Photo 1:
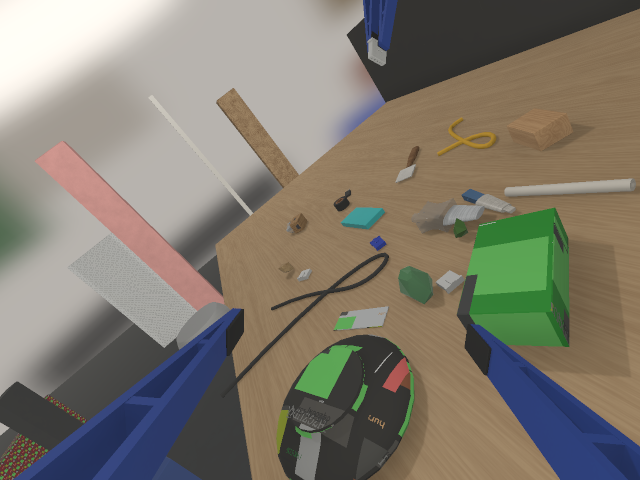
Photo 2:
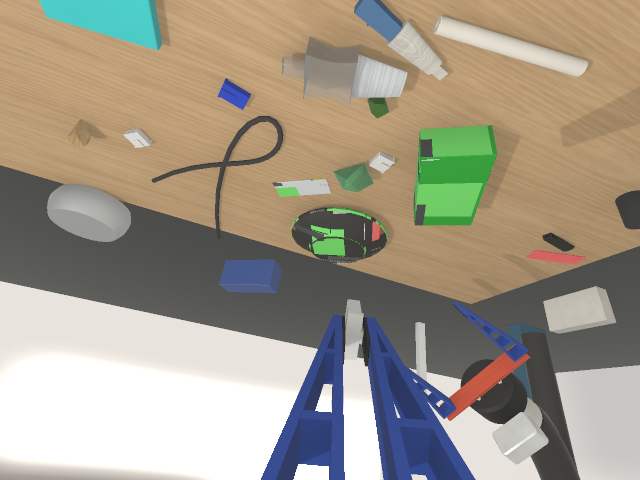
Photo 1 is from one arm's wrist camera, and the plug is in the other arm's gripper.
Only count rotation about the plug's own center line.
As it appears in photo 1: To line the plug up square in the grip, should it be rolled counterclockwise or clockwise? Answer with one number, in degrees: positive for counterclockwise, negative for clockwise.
-4

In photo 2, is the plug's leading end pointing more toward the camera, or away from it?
Away

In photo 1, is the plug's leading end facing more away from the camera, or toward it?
Toward
